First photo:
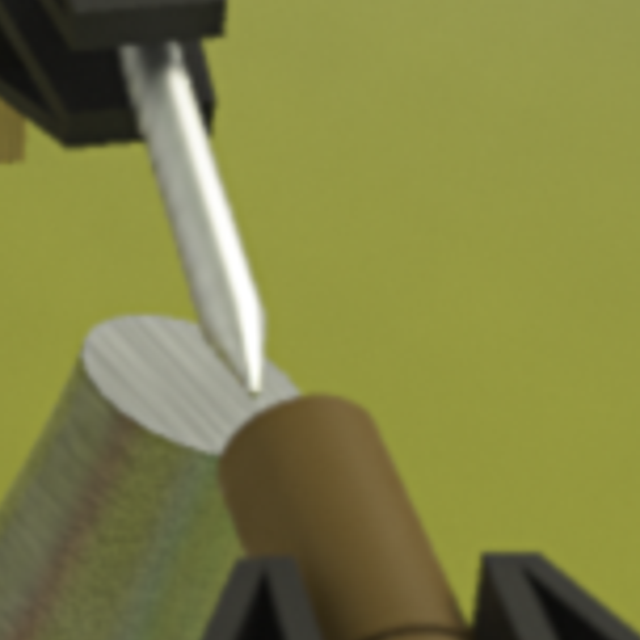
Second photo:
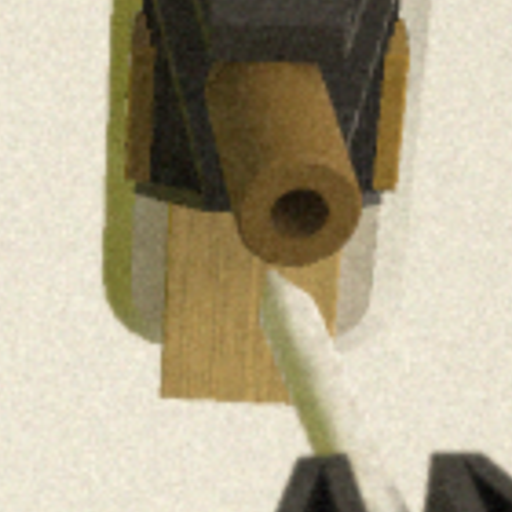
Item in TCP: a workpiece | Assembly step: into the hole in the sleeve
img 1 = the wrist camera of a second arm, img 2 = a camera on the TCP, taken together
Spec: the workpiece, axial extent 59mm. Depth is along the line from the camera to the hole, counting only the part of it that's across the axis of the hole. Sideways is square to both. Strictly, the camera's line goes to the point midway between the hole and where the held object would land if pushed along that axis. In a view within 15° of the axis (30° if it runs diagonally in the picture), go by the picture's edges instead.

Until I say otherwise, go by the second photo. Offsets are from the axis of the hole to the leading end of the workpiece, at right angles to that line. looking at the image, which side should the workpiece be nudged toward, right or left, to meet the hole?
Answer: right

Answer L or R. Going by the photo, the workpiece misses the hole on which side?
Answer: L

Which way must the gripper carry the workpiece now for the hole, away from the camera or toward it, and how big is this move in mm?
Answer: Away from the camera, 1.7 mm.

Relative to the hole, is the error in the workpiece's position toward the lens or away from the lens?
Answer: Toward the lens

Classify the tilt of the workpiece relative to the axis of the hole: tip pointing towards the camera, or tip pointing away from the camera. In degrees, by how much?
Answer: away, 1°
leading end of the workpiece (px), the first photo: (254, 394)
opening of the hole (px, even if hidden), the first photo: (296, 454)
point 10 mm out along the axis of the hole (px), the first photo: (255, 358)
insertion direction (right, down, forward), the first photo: [0.16, 0.70, -0.70]
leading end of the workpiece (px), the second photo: (270, 273)
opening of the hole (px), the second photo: (299, 214)
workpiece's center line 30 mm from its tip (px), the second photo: (355, 472)
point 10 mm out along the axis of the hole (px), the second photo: (316, 274)
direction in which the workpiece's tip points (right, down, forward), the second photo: [-0.07, -0.57, 0.82]
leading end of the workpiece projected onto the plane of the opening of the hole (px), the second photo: (253, 209)
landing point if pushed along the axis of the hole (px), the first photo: (298, 498)
